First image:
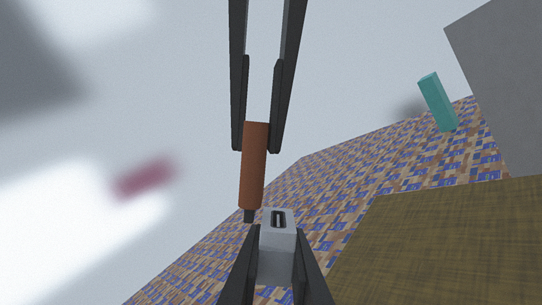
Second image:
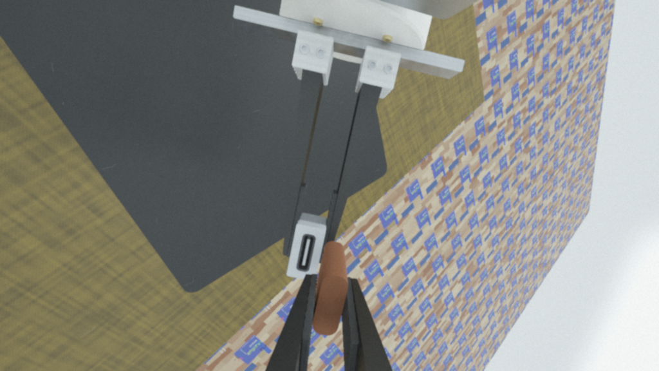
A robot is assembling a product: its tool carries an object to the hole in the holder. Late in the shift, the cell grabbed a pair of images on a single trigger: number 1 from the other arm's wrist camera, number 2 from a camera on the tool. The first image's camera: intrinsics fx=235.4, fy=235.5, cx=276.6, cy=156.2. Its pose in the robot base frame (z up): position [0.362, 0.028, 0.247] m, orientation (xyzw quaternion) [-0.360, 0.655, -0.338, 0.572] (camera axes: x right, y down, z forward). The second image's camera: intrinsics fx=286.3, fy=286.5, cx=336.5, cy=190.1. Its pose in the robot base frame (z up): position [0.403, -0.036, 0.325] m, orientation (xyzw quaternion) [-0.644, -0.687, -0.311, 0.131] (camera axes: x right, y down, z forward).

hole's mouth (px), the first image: (278, 218)
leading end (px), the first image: (250, 215)
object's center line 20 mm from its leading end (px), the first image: (253, 173)
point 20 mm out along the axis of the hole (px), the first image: (282, 176)
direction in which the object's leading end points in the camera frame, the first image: [-0.09, 0.99, 0.13]
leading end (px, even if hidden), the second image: (330, 258)
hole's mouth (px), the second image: (305, 253)
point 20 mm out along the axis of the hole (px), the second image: (301, 270)
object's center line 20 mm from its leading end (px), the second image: (330, 276)
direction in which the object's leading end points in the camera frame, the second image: [-0.02, -0.17, 0.99]
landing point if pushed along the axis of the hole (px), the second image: (330, 258)
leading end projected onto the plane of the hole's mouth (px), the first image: (250, 216)

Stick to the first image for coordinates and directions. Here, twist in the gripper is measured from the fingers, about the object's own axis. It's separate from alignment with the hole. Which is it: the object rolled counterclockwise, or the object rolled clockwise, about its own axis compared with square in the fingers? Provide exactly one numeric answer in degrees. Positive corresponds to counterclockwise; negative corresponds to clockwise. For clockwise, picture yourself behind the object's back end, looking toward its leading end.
-7

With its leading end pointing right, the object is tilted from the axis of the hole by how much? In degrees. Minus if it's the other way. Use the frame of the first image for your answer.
0

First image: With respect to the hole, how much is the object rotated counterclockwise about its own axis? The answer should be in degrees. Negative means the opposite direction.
0

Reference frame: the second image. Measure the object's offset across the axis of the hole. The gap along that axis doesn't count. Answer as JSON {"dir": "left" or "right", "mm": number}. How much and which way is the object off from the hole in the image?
{"dir": "right", "mm": 13.1}
